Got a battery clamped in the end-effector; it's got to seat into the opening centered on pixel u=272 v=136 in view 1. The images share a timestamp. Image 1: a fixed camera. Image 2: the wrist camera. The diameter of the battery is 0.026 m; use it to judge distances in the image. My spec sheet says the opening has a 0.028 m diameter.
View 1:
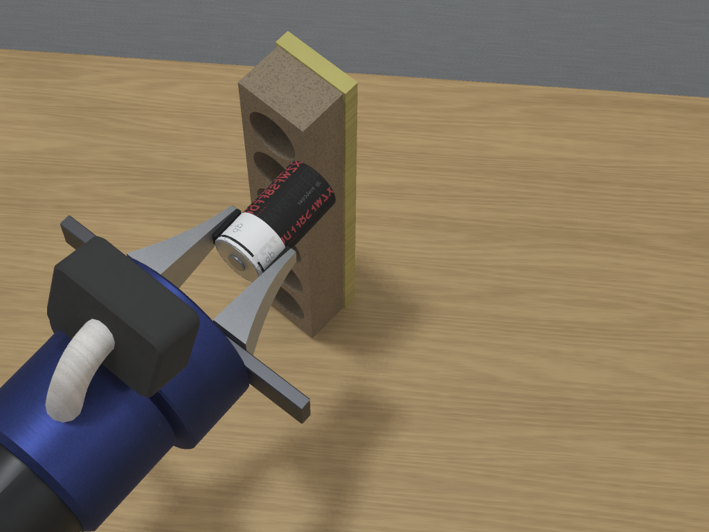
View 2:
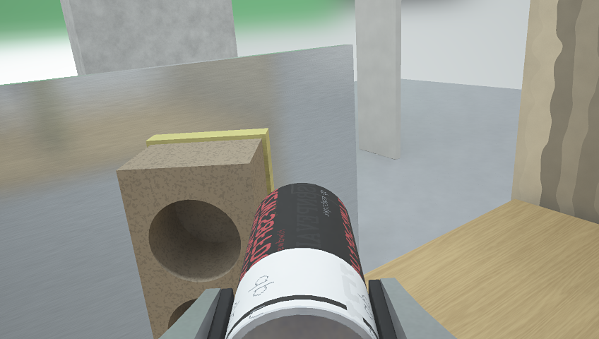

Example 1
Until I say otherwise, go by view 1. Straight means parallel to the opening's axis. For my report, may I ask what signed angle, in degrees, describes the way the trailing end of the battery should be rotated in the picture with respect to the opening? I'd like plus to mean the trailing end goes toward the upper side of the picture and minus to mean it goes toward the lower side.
+2°
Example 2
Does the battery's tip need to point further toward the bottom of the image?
Yes
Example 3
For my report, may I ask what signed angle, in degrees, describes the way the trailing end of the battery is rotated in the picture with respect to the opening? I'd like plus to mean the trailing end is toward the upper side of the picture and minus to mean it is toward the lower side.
-2°
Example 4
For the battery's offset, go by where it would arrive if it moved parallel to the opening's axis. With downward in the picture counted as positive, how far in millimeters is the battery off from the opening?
+27.2 mm
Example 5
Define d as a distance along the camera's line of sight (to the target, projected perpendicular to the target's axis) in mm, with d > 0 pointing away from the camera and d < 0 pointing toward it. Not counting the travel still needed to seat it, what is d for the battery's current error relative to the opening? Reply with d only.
-20.9
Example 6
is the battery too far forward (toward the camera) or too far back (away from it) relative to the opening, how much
too far forward, 20.9 mm
